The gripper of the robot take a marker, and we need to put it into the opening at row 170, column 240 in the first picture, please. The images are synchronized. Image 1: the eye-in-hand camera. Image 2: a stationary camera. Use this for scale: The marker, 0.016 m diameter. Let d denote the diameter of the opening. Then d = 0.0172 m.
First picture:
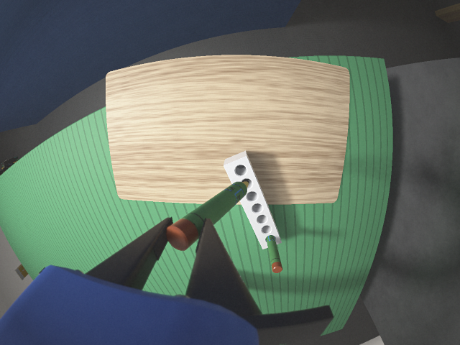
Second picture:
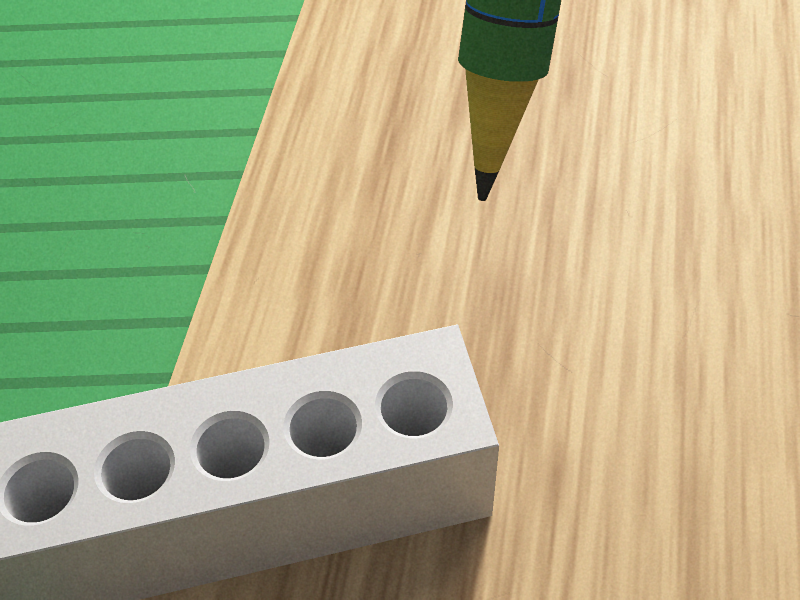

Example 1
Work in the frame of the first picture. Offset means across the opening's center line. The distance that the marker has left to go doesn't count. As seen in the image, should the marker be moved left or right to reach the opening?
Left

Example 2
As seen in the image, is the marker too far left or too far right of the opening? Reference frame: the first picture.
Too far right

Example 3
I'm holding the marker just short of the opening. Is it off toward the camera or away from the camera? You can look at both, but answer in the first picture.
It's off toward the camera.

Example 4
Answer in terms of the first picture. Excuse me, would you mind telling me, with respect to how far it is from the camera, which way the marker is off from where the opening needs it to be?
Too near the camera

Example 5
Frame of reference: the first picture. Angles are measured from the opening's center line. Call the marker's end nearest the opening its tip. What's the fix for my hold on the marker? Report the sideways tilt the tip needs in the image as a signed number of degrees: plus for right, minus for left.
-22°

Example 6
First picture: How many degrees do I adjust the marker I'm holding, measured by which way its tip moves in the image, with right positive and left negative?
-22°

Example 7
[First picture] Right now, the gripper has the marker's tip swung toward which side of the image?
Right

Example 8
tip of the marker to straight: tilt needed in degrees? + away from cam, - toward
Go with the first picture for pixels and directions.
-6°

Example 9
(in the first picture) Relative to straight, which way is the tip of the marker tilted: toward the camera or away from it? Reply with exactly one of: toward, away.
away

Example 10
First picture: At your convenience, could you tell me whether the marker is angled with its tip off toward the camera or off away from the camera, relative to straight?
Away
